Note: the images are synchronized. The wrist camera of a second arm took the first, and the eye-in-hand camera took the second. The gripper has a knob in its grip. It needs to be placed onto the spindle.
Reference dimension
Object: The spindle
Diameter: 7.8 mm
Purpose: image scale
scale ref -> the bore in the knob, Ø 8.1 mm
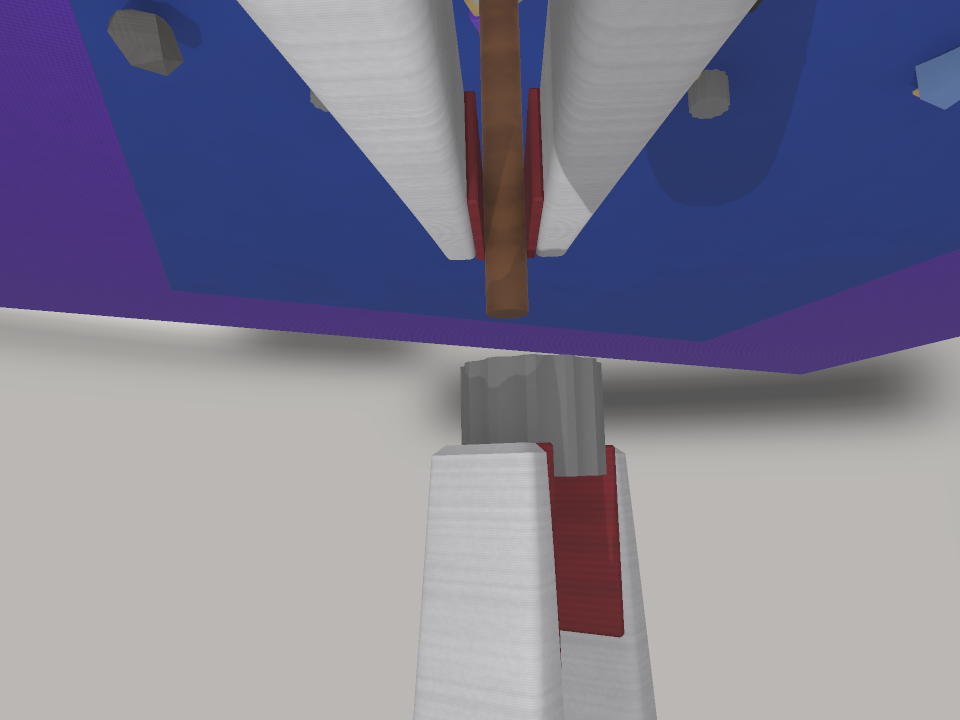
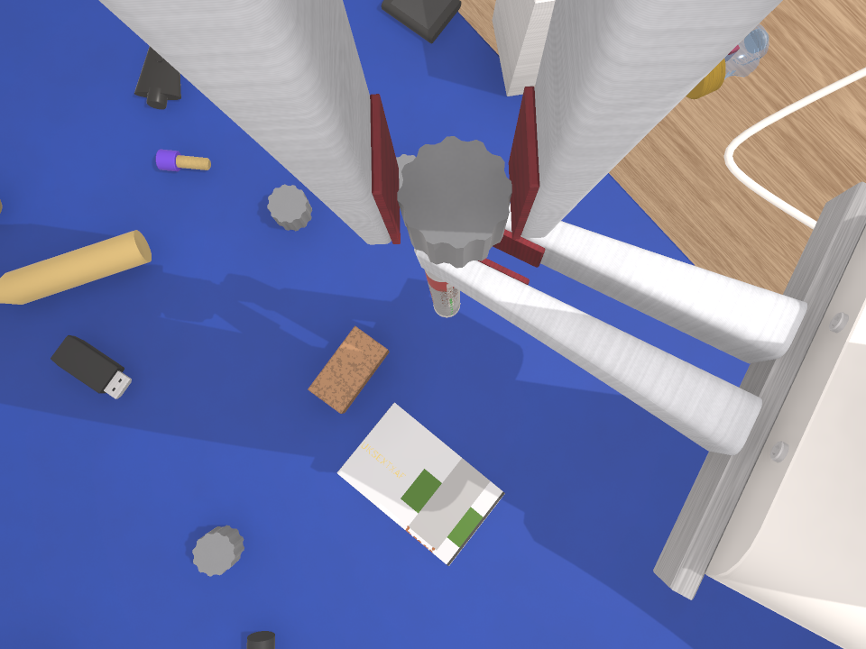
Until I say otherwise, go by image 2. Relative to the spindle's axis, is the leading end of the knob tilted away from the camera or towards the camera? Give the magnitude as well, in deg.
0.0°
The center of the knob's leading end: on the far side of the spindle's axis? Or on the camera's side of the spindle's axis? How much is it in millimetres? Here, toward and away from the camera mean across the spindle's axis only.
camera's side, 7 mm
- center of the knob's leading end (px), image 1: (530, 365)
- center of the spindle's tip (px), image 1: (507, 314)
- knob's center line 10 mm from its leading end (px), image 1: (532, 424)
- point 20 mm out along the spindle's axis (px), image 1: (510, 422)
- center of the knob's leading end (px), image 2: (455, 218)
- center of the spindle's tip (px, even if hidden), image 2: (435, 205)
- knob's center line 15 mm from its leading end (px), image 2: (455, 197)
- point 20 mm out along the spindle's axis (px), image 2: (431, 176)
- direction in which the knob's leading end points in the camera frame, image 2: [0.04, 0.12, 0.99]
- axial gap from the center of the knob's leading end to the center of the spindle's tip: 11 mm
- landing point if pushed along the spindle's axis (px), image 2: (455, 231)
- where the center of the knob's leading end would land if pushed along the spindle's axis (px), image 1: (528, 303)
